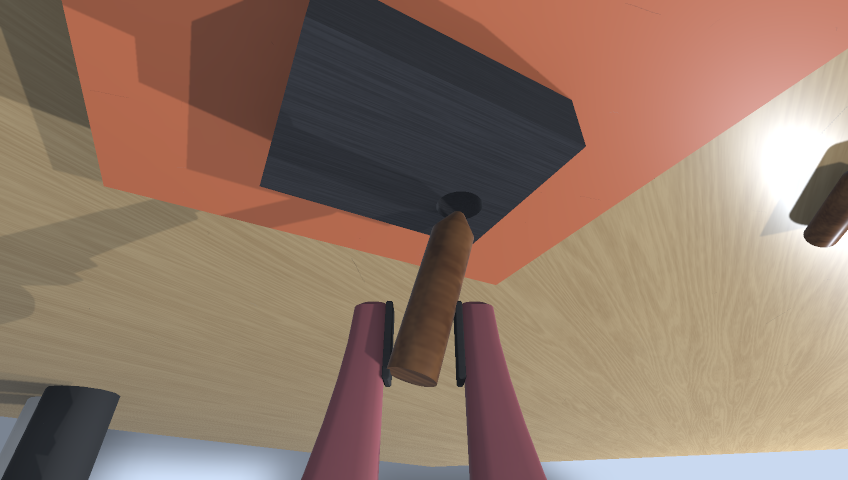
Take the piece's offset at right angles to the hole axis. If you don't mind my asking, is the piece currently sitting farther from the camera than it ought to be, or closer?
farther

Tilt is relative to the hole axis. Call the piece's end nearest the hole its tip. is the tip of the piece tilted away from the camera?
yes

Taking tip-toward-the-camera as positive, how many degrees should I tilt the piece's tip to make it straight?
2.4 degrees

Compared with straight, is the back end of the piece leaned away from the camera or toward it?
Toward the camera

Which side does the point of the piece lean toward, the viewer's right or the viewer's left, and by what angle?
The viewer's right, 15.4°

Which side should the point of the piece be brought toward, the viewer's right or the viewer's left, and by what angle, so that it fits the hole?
The viewer's left, 15.4°
